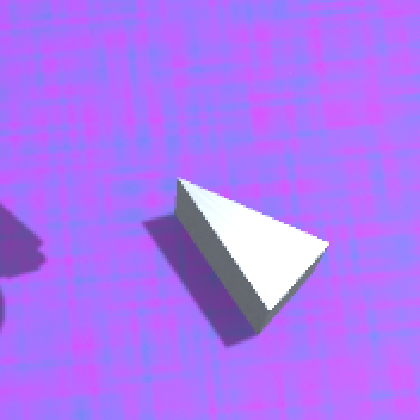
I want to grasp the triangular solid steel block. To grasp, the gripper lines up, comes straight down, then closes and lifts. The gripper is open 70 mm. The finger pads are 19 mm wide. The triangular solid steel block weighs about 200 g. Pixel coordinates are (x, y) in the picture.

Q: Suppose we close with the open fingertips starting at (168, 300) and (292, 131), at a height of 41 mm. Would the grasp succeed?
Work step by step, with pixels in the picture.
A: Way in: clear.
Between the pads: nothing. They close 9 mm short of it.
Answer: No.
